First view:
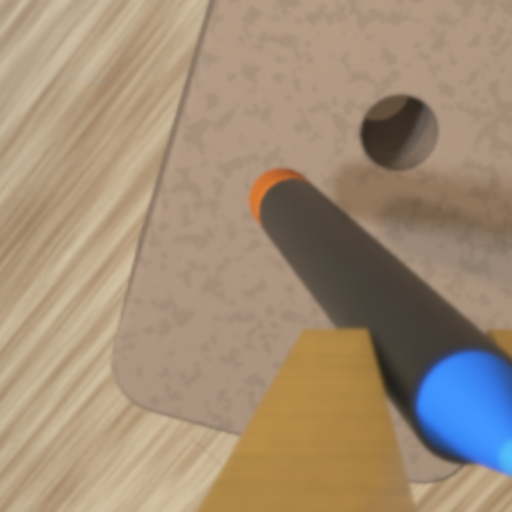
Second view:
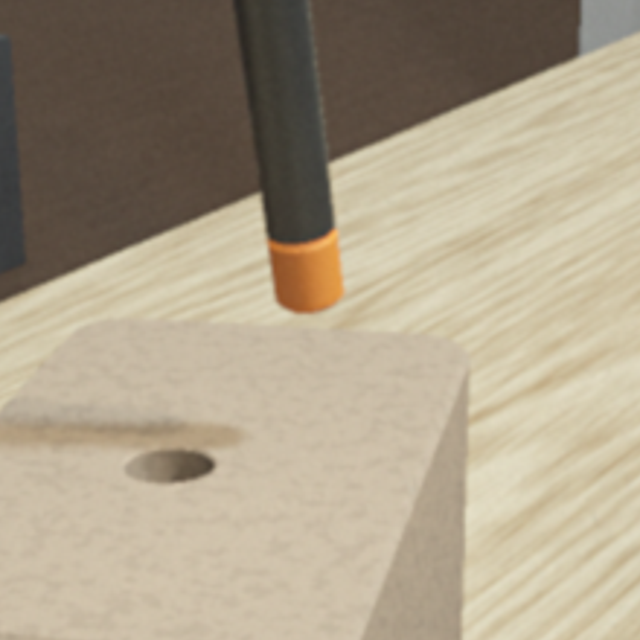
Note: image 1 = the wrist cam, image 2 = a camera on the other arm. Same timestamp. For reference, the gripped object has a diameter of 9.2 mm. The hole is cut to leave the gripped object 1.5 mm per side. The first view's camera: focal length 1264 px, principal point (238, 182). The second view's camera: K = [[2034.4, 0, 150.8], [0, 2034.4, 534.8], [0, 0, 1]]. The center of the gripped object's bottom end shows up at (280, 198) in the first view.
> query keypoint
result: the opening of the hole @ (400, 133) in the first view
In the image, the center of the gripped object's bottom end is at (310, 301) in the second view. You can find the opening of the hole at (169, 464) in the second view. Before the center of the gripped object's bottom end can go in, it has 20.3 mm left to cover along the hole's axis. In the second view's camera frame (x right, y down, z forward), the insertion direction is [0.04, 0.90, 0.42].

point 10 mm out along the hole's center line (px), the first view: (408, 150)
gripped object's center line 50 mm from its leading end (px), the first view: (356, 280)
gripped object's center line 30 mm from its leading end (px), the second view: (281, 82)
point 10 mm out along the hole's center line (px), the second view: (166, 394)
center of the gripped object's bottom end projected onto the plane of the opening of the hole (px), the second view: (311, 445)
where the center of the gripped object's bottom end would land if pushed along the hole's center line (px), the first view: (276, 161)
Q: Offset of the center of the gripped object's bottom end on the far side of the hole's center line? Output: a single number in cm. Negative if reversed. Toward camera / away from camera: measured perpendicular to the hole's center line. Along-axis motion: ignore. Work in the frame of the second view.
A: 0.5
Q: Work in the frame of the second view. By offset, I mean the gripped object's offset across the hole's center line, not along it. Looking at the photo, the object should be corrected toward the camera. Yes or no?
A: Yes
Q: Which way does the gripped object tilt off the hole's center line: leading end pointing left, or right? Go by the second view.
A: right
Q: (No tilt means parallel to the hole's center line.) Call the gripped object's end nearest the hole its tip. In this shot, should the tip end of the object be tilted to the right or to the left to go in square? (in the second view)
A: It should be tilted to the left.
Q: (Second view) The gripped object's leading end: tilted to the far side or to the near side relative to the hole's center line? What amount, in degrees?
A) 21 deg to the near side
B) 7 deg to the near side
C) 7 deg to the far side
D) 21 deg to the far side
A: C
